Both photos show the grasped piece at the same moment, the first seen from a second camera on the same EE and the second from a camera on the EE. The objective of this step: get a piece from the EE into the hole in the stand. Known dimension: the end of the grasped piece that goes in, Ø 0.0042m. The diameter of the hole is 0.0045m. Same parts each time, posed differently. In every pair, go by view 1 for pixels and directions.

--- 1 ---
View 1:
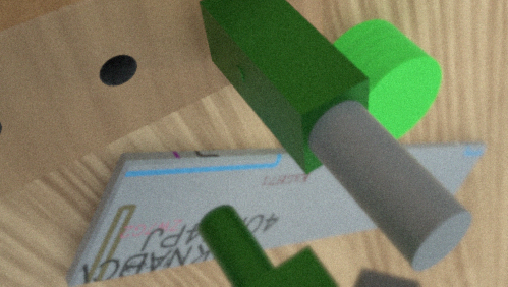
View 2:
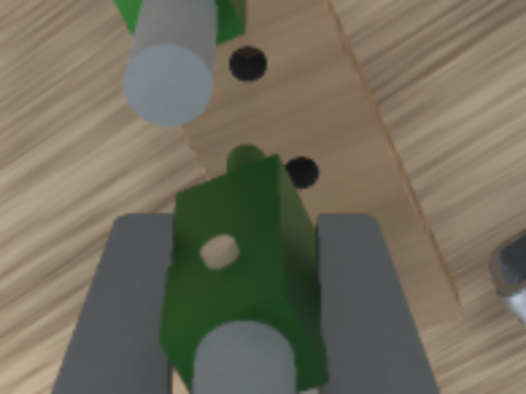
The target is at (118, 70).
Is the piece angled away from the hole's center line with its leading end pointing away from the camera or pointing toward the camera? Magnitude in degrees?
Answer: 0.0°

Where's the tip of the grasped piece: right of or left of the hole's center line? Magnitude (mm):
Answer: 0.0 mm

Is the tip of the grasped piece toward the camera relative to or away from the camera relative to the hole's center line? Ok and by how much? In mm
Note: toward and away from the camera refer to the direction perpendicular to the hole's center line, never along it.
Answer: 0.0 mm

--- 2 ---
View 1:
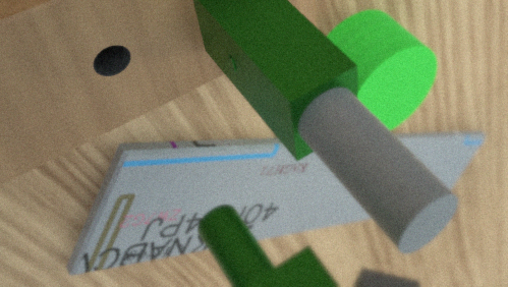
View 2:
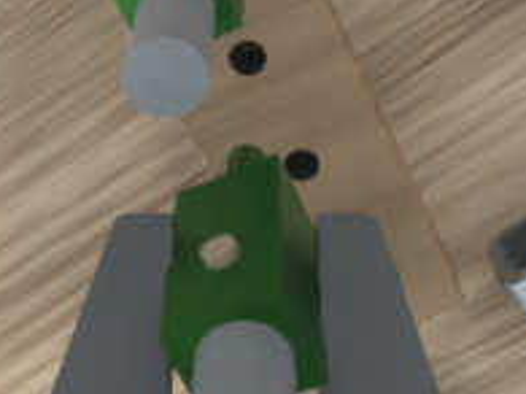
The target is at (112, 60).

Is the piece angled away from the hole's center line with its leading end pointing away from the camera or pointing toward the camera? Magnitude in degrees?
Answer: 0.0°

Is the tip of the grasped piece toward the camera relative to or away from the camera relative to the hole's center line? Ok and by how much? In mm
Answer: away, 0.1 mm

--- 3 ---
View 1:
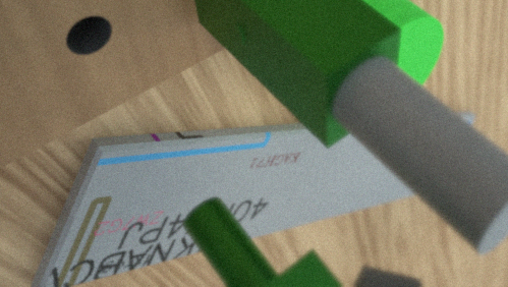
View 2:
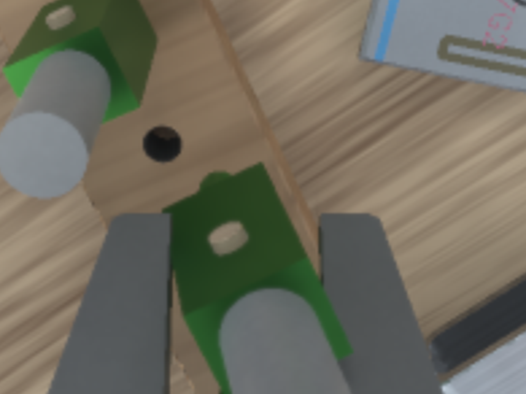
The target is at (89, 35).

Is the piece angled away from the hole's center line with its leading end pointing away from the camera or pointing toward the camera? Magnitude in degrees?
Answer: toward, 9.1°

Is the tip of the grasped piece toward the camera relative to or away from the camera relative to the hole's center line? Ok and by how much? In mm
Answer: away, 7.6 mm
